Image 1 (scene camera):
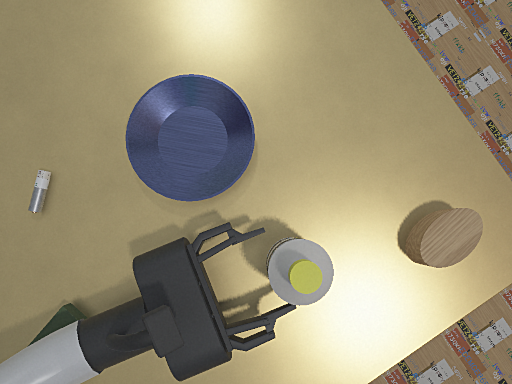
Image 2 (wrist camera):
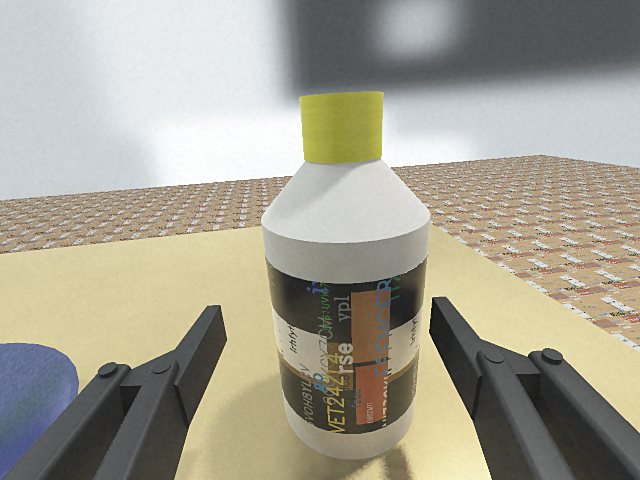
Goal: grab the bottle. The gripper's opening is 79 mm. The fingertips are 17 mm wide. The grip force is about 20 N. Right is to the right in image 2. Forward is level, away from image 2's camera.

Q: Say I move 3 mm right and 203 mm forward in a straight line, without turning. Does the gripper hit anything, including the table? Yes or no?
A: Yes
